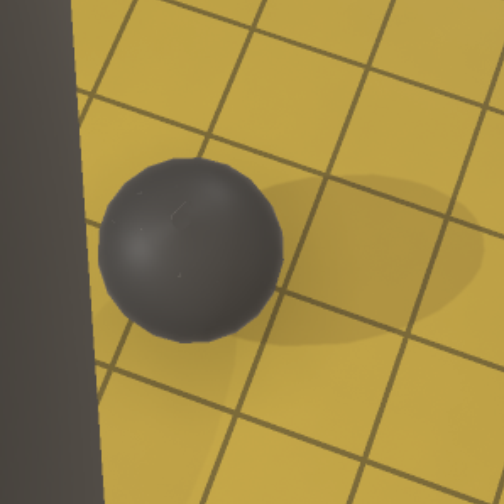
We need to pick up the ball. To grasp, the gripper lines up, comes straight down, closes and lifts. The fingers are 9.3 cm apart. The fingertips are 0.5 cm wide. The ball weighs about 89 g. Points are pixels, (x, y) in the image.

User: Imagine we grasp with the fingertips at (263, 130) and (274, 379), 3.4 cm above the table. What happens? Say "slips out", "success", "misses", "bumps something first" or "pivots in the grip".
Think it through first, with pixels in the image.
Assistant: Way in: clear.
The fingers overlap it by 2.0 cm from their tips.
They meet a corner or a slope.
That's too steep for friction to hold.
Answer: slips out
